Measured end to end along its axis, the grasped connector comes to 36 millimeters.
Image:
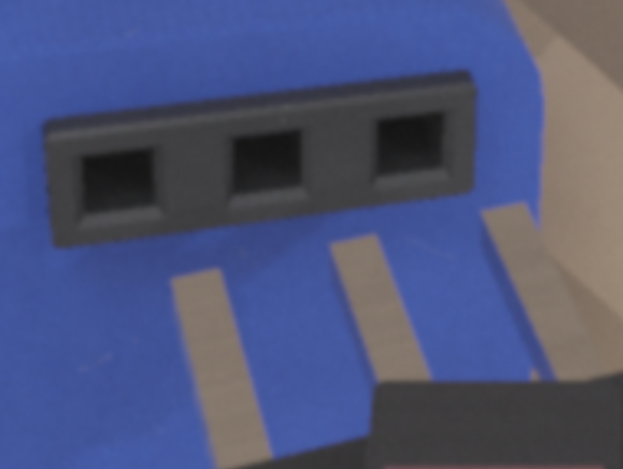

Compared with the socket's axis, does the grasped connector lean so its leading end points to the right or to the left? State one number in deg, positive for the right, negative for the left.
-3
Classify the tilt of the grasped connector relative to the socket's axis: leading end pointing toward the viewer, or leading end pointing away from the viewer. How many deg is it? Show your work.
If it were straight, the grasped connector would be seen about 40° from end-on
It's seen about 47° from end-on
Its back end leans 47 - 40 = 7° away from the viewer, so its leading end points toward the viewer
So: 7° toward
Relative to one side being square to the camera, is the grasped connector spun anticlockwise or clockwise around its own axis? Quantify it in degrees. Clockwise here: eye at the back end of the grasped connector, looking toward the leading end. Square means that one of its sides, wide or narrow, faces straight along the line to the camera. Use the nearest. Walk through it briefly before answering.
Across its leading end, its midline runs from [172, 296] to [523, 219]
Square to the camera, that would run from [180, 327] to [520, 188]
So it's rolled about 14° clockwise
So: 14° clockwise
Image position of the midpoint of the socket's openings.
[268, 168]
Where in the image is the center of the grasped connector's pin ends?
[353, 256]
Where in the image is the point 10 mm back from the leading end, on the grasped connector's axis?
[388, 353]
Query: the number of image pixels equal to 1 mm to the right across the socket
12.4
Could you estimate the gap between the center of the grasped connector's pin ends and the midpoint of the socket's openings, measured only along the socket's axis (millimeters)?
13.1
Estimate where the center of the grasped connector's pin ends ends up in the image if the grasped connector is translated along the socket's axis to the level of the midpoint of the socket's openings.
[323, 156]
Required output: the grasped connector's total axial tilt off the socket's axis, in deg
7
